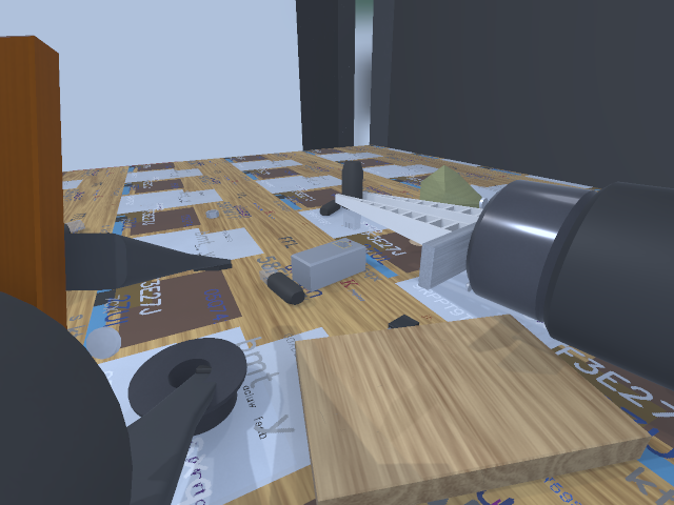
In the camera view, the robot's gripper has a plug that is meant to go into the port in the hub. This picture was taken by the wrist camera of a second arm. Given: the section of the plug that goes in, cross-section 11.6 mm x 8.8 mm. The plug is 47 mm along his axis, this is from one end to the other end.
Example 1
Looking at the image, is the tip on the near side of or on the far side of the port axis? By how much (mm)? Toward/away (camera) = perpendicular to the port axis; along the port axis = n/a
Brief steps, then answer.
Tip at [351, 227], port at [342, 244]
Gap along the axis ≈ 19.8 mm
Pushed straight in, it lands at [351, 251]
Its miss has a component of 7.1 px to the near side
Scale that way ≈ 0.51 px/mm
Offset = 7.1 / 0.51 = 13.9 mm
So: Near side, 13.9 mm

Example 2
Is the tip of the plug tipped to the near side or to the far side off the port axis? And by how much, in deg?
0 degrees

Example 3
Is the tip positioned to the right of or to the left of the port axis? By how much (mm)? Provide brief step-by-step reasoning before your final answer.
Tip at [351, 227], port at [342, 244]
Gap along the axis ≈ 19.8 mm
Pushed straight in, it lands at [351, 251]
Its miss has a component of 9.8 px right
Scale that way ≈ 1.29 px/mm
Offset = 9.8 / 1.29 = 7.6 mm
So: Right, 7.6 mm

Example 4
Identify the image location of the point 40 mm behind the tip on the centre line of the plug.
[352, 171]

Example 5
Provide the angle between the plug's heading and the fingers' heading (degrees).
90 degrees

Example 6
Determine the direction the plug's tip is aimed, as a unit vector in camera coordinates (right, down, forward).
[0.02, 0.91, 0.41]

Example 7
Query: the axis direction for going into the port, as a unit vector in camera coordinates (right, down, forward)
[0.02, 0.91, 0.42]

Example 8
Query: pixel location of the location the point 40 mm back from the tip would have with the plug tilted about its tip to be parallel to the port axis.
[352, 172]
